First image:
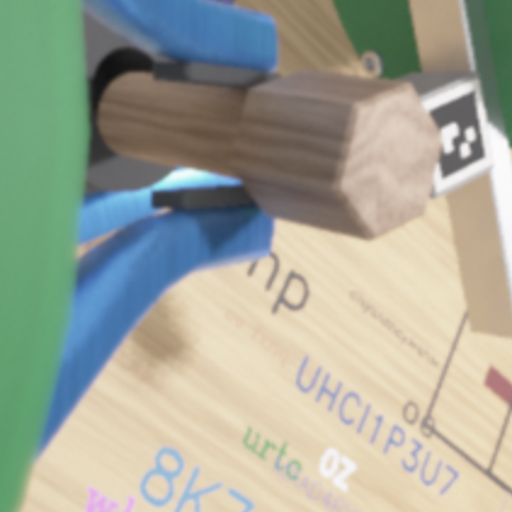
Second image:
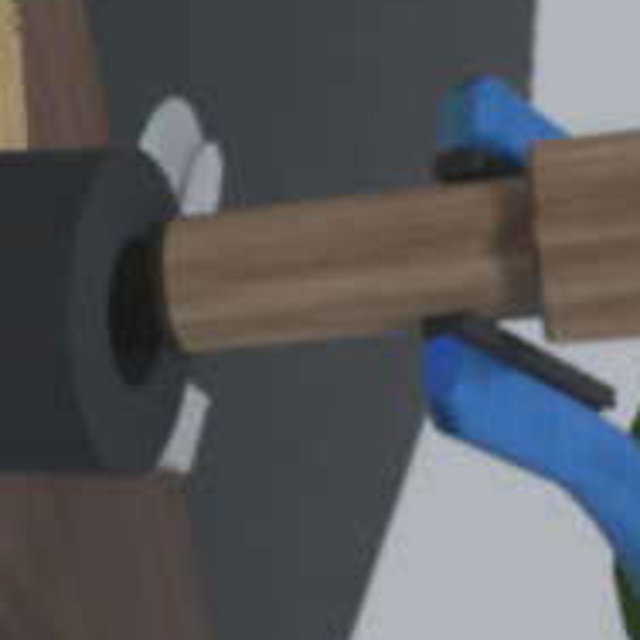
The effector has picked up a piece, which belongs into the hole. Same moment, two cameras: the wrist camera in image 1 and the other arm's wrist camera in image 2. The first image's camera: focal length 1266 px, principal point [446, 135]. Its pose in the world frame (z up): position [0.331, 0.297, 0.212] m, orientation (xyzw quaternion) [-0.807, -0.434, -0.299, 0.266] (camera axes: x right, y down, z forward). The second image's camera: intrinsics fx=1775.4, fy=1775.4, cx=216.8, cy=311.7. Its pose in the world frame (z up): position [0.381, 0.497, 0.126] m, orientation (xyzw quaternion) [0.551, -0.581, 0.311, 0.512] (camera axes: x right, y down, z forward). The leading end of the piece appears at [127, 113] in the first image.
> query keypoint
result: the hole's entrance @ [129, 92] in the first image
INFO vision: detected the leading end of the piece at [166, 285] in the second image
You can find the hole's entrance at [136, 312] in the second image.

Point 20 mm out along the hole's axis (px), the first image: [246, 90]
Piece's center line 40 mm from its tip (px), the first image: [377, 159]
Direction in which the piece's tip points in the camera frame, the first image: [-0.76, -0.12, 0.64]
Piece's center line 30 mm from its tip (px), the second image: [589, 241]
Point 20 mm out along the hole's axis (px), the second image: [411, 312]
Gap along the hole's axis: 1.5 mm
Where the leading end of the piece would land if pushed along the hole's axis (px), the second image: [147, 285]
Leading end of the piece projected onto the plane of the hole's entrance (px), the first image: [119, 113]
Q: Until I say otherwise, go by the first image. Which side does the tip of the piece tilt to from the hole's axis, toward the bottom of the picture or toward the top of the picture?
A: Up
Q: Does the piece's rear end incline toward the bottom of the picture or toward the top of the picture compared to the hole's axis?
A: Down
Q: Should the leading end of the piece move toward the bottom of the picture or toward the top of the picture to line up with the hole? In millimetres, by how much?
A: Up, 2.4 mm
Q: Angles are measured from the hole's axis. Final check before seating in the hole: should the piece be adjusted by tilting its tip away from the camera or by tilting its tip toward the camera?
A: It should be adjusted by tilting its tip 2° toward the camera.
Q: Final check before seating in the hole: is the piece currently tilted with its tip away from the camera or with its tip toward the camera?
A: It is tilted with its tip 2° away from the camera.
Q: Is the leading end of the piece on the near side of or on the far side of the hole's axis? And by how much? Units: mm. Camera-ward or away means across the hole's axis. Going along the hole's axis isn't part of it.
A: Near side, 1.5 mm
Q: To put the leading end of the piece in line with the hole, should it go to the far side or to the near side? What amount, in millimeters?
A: Far side, 1.5 mm
